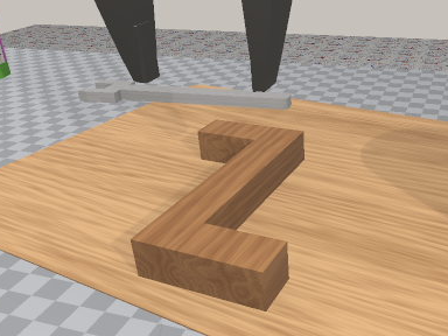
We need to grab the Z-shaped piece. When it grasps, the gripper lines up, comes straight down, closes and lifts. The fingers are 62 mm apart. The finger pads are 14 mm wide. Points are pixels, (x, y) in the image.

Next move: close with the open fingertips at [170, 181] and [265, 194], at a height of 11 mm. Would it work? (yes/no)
yes
